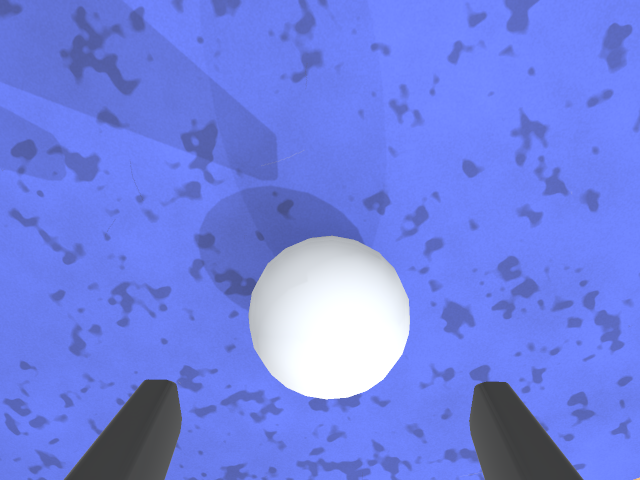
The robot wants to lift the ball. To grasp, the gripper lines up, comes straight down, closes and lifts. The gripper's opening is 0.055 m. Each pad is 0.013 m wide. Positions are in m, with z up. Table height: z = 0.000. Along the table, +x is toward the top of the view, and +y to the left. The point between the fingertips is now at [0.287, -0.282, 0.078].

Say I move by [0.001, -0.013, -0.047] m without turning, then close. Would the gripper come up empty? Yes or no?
Yes
